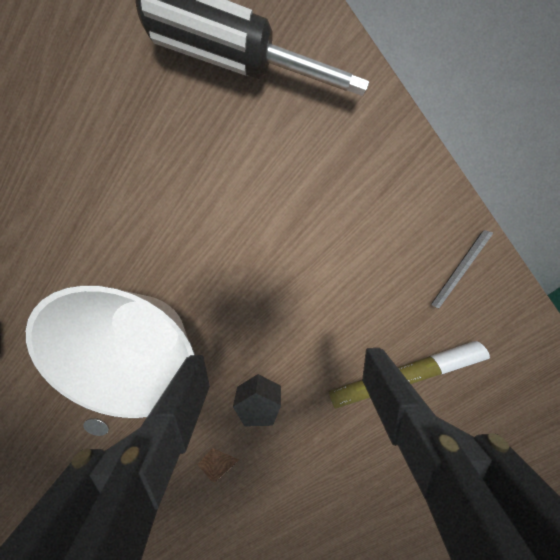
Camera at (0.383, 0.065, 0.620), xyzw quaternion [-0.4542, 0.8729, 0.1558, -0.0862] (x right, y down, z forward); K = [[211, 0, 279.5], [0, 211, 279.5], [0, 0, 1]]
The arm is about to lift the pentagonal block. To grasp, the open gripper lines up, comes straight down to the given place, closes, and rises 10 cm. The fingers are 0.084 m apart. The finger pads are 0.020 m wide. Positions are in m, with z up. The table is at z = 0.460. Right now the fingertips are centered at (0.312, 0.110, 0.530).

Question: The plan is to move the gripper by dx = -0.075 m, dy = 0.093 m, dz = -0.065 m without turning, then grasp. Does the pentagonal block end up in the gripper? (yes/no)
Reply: yes

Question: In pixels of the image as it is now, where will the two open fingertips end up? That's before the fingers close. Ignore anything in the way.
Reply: (208, 411) and (290, 408)

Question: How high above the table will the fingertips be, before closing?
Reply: 0.005 m
